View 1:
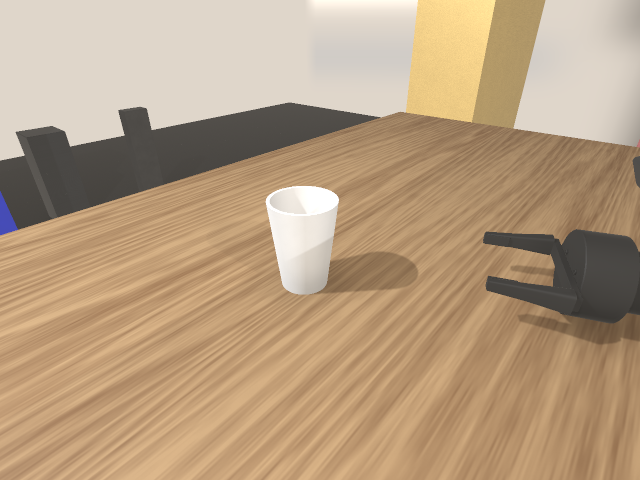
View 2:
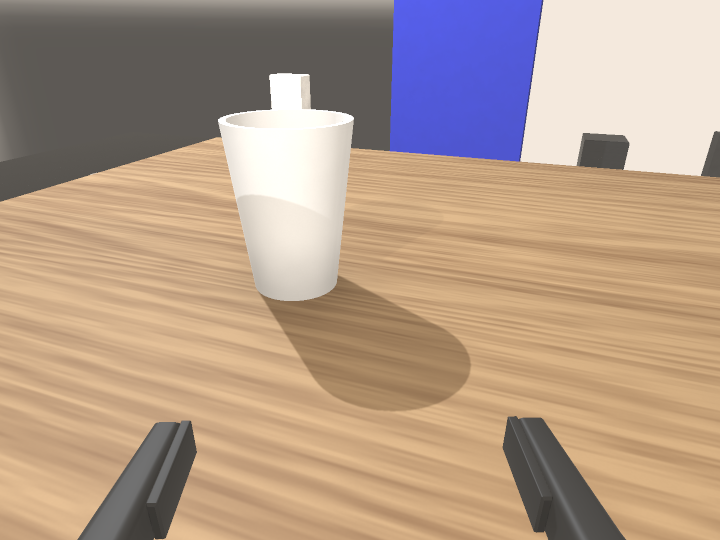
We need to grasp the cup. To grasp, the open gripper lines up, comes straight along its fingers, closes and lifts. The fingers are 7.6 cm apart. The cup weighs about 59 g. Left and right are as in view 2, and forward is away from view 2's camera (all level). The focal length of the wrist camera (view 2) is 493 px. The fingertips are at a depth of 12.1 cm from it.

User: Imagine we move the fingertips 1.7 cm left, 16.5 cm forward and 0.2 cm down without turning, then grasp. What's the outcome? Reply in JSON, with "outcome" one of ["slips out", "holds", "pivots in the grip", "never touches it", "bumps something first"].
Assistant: {"outcome": "bumps something first"}

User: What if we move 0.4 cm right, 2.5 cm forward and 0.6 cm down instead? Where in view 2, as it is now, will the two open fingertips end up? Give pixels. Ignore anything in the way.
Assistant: (237, 389) and (493, 386)

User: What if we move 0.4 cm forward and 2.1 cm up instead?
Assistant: (187, 354) and (510, 351)

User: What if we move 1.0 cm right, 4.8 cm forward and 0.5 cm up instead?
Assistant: (268, 316) and (498, 314)

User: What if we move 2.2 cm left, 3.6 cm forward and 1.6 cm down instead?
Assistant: (165, 390) and (400, 387)
